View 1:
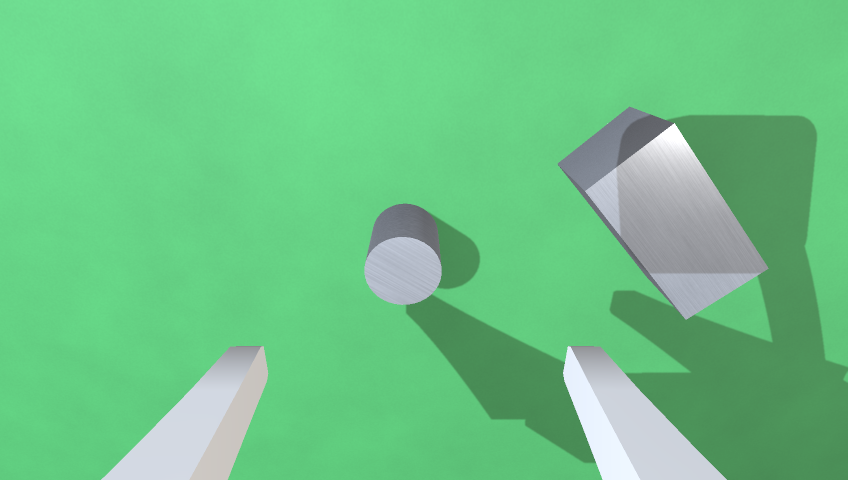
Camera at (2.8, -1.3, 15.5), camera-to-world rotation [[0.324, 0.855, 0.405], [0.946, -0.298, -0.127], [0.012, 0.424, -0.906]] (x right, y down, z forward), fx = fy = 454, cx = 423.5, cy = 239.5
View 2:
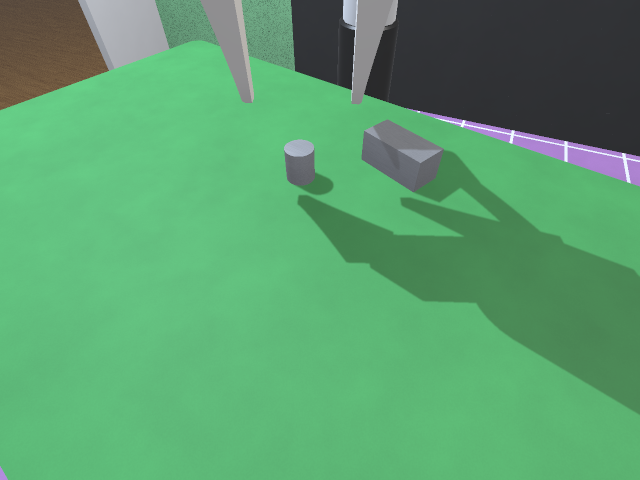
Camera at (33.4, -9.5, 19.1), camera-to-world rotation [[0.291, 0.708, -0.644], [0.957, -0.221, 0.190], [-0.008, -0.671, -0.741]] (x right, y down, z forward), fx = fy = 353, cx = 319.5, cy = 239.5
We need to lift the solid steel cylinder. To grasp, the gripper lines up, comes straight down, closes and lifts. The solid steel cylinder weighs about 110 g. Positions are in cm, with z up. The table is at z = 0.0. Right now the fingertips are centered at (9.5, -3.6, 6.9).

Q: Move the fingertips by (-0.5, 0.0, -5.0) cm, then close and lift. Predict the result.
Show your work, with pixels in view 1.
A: Open fingertips: (303, 248) and (517, 249)
Their height above the table: 1.9 cm
Way in: clear.
The fingers overlap it by 1.0 cm from their tips.
Width at the pads: 2.3 cm
Once gripped, the pads press on it head-on.
Weight: about 110 g
Center of mass: (404, 251), 0.3 cm horizontally from the middle of where it's gripped
The pads can hold that.
Answer: It's held firmly, and lifts cleanly.

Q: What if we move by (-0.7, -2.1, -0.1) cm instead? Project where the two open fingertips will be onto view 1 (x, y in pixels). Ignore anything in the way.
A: (175, 357) and (473, 357)

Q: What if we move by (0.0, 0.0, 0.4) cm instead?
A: (261, 370) and (570, 370)
